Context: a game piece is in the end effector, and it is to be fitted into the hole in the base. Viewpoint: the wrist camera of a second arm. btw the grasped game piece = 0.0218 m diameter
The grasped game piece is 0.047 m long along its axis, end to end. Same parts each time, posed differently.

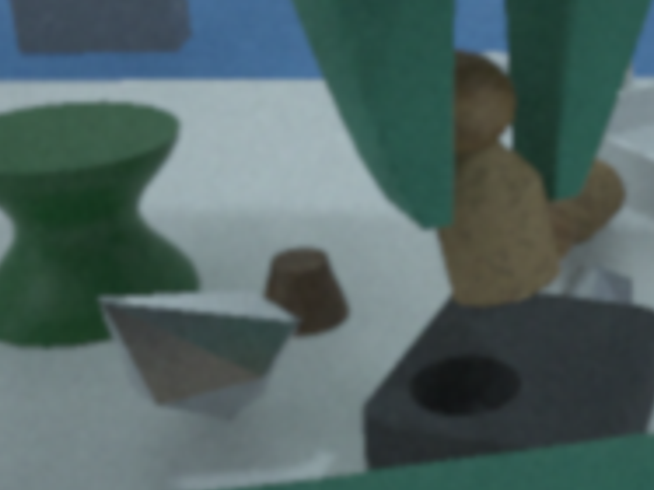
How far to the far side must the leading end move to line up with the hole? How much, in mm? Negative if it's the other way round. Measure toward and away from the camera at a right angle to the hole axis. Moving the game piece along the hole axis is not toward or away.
-2
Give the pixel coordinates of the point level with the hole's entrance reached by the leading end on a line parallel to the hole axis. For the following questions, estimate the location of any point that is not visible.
x=507, y=378

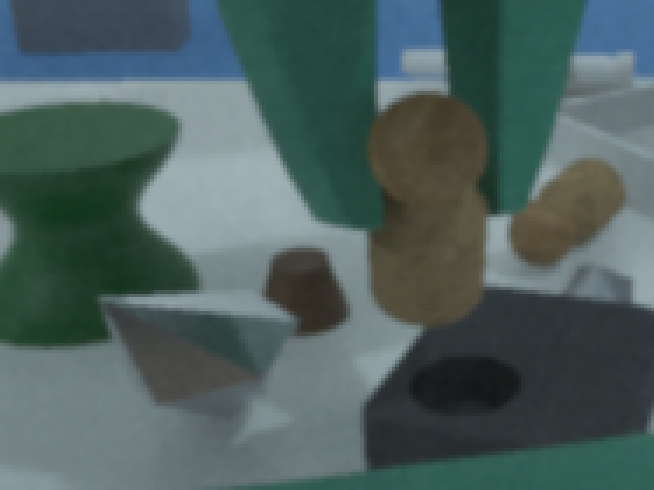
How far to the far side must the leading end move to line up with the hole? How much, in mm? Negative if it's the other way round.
-2
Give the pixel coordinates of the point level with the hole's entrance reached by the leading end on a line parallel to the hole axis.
x=431, y=382

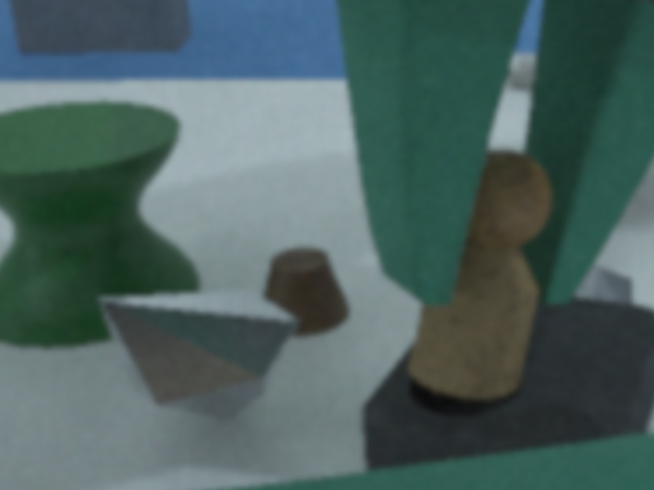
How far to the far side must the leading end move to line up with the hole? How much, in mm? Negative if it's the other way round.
+2
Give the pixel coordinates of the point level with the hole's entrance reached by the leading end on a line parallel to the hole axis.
x=464, y=389

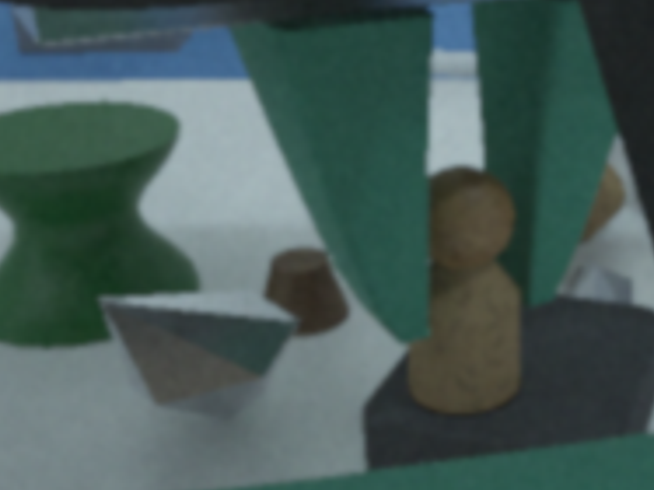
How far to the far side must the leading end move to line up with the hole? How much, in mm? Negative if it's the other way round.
0
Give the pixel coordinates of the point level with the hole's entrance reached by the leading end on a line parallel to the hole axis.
x=465, y=384
